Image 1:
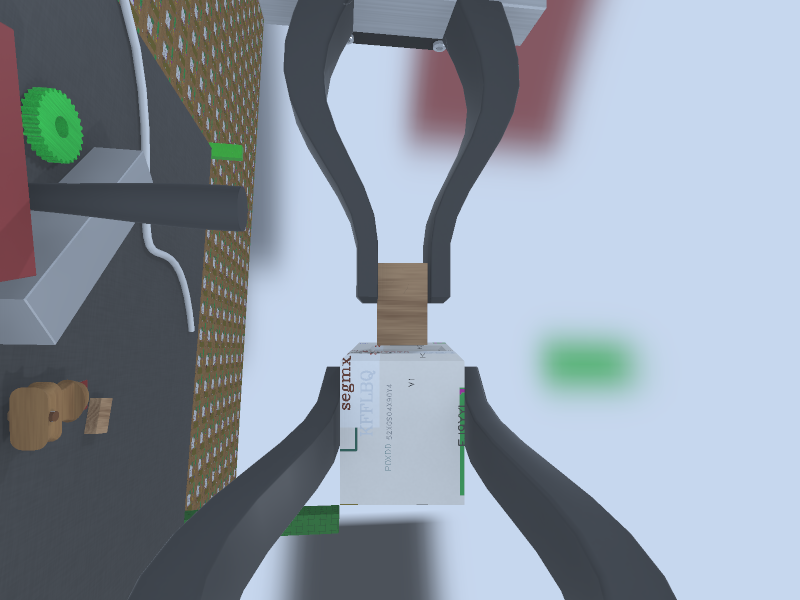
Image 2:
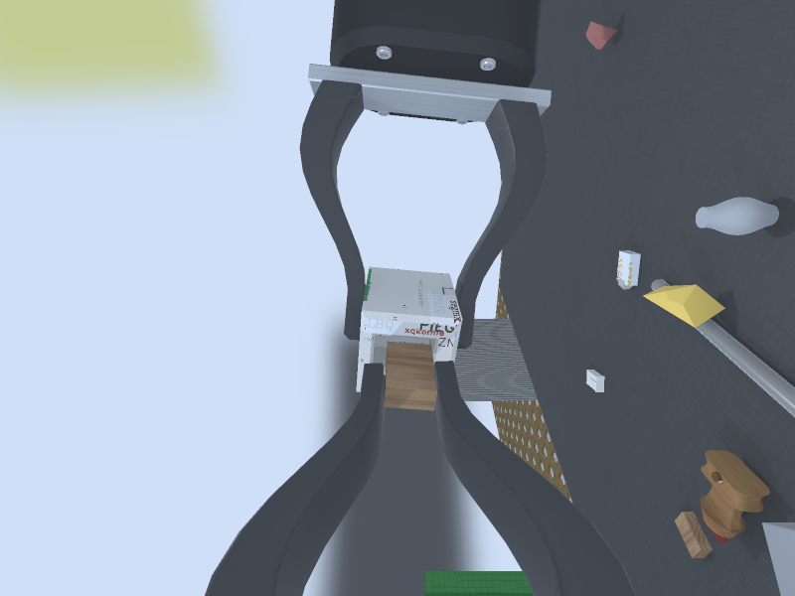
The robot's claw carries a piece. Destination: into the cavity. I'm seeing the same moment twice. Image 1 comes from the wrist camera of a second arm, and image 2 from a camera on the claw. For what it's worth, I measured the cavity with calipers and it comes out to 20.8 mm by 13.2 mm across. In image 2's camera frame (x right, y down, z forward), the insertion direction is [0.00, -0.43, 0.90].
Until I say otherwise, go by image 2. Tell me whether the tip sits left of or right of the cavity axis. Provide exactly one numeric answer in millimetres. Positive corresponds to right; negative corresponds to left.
2

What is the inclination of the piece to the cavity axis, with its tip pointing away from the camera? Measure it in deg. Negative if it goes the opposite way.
0

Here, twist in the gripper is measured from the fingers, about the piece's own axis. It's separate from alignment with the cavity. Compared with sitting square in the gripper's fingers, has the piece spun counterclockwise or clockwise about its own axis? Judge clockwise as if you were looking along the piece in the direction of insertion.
Clockwise

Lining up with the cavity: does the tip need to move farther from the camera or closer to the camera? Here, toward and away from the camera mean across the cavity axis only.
Farther

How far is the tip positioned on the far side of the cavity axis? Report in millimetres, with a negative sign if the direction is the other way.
-2
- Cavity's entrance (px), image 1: (407, 348)
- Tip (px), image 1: (402, 344)
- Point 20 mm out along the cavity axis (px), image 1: (407, 284)
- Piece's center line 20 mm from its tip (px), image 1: (402, 279)
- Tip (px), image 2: (408, 352)
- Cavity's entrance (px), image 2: (403, 354)
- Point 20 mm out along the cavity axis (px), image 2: (403, 391)
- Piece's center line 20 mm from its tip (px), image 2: (409, 389)
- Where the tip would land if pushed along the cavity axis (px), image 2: (408, 349)
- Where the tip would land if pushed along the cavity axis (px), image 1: (402, 349)
